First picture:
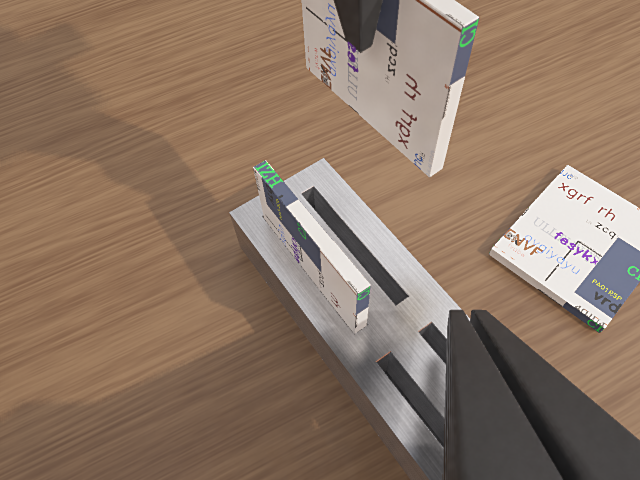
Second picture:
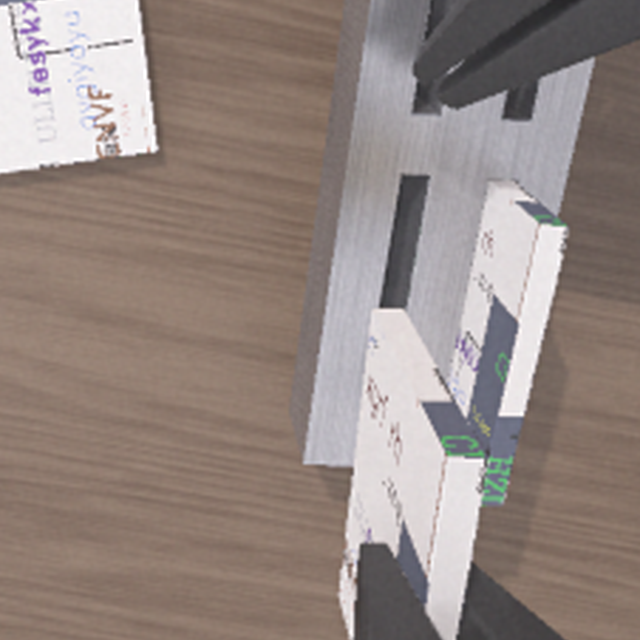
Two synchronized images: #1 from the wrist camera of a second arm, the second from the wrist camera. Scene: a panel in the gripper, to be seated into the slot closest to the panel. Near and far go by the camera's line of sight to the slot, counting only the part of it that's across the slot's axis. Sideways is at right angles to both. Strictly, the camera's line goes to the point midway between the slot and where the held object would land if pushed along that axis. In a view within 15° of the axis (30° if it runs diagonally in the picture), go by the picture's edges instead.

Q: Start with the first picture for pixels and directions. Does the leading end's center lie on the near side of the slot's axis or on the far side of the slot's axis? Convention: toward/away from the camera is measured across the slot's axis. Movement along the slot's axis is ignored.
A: far side

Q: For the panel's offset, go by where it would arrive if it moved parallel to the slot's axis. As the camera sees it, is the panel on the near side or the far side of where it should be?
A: the far side

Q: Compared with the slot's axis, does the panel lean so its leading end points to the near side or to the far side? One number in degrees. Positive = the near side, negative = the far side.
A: 0.6

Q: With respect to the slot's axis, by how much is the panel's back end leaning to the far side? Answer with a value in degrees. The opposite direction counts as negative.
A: 0.6

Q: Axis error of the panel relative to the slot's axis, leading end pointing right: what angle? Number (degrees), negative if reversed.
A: 0.2

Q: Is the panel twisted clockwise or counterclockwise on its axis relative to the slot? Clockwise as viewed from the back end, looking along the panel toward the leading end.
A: counterclockwise
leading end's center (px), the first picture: (369, 115)
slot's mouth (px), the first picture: (351, 241)
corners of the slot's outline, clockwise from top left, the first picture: (301, 193), (313, 186), (408, 295), (395, 305)
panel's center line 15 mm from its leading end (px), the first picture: (372, 72)
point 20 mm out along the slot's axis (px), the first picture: (353, 208)
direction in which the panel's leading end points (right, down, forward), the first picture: [0.03, 0.51, 0.86]
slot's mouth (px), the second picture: (392, 310)
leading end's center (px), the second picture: (368, 461)
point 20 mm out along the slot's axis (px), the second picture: (416, 352)
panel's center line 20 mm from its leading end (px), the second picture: (394, 530)
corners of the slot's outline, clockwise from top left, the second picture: (401, 174), (430, 176), (384, 433), (358, 431)
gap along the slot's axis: 44.7 mm
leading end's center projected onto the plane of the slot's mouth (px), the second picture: (325, 349)
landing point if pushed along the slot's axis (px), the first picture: (364, 206)
